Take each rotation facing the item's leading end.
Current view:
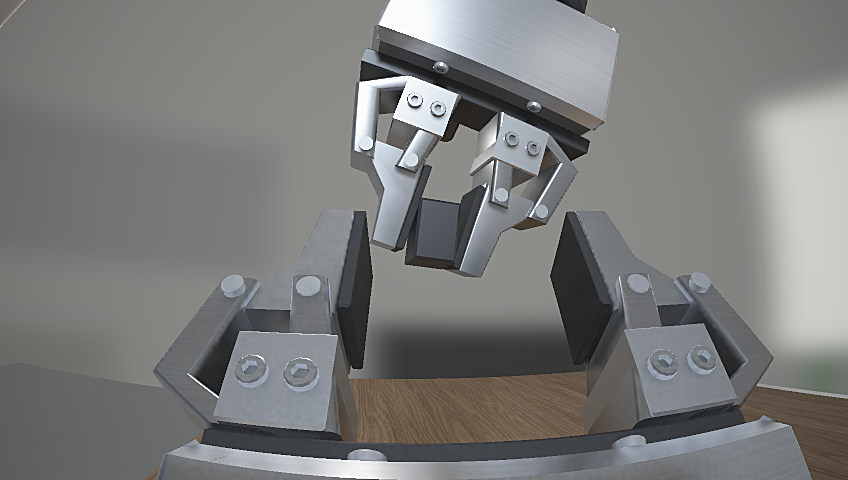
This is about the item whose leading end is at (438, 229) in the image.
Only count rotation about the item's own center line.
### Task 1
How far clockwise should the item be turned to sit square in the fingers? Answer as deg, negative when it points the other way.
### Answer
12

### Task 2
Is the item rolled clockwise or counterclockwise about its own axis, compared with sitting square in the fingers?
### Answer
Counterclockwise
